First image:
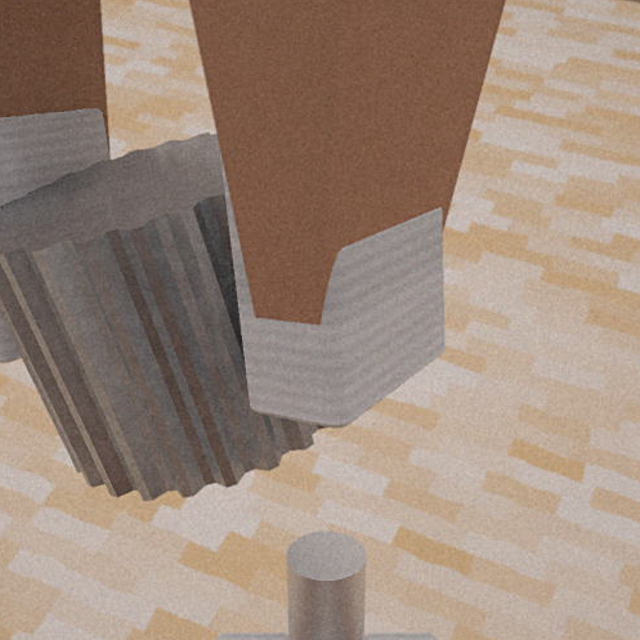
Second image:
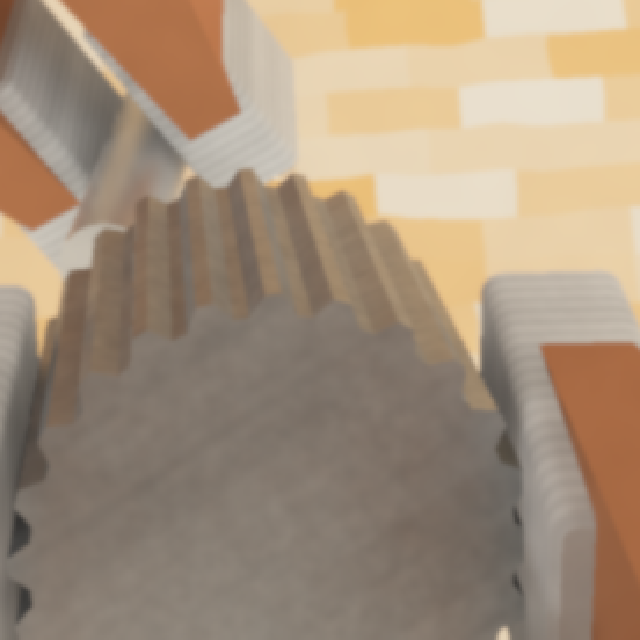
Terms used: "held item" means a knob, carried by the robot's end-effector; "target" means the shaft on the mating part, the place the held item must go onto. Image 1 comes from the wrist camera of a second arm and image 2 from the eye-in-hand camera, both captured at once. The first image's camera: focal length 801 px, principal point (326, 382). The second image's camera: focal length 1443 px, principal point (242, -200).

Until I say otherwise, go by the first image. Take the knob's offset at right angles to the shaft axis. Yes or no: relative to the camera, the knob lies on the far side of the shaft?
Yes
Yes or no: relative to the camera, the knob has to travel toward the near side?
Yes
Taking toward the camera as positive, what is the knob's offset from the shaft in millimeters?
-7 mm
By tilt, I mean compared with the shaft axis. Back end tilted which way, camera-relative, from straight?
Toward the camera.
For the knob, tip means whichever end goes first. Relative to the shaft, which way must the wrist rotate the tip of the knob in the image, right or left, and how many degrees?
Left, 14.0 degrees
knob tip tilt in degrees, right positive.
14.0
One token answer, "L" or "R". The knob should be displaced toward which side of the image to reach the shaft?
R
